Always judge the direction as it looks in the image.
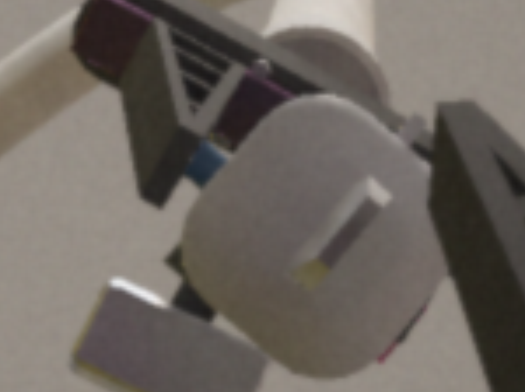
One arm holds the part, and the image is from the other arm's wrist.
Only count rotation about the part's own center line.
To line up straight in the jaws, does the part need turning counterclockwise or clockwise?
Counterclockwise
